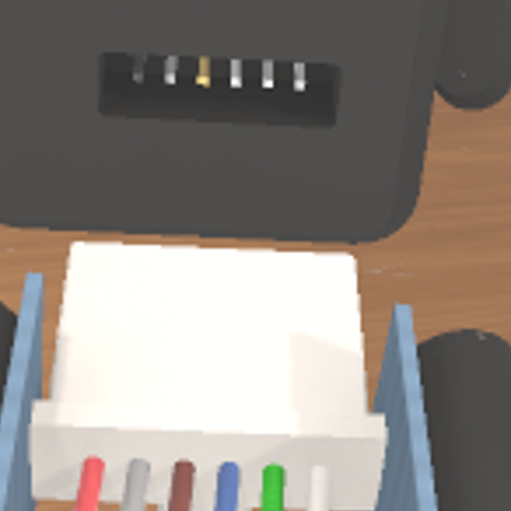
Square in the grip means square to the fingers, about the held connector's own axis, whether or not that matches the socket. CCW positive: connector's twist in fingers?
+3°

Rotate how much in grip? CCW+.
-3°

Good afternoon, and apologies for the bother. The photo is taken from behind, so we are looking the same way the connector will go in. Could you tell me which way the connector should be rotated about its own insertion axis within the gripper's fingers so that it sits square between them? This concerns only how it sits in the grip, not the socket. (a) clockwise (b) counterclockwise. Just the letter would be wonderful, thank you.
a
